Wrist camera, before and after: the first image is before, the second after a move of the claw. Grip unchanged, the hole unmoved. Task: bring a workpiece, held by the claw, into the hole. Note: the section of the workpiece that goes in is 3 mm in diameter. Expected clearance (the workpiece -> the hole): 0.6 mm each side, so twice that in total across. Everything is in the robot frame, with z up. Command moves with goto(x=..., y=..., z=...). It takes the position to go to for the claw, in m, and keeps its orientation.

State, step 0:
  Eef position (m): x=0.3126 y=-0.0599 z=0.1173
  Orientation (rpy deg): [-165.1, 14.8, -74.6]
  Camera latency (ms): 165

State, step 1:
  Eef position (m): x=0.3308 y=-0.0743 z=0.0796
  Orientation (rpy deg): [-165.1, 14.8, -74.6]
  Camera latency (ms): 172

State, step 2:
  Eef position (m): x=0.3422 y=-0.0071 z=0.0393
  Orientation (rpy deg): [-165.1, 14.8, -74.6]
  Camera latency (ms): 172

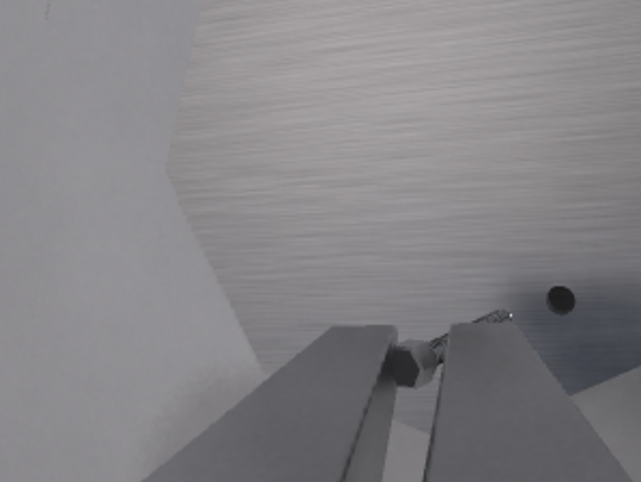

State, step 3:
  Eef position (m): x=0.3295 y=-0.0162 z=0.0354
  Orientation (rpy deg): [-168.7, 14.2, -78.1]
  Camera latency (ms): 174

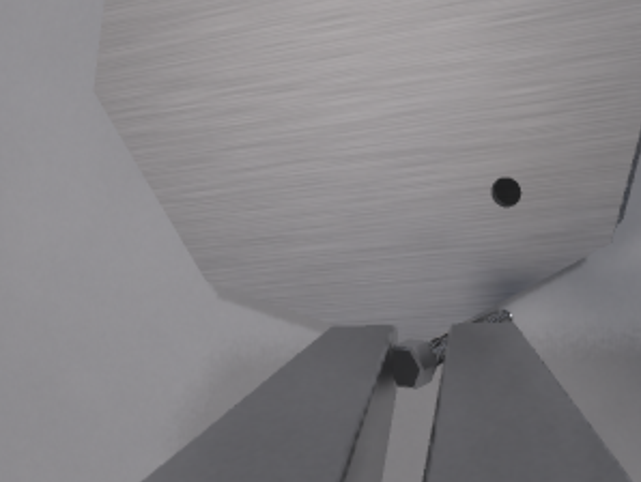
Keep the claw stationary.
goto(x=0.3295, y=-0.0162, z=0.0354)
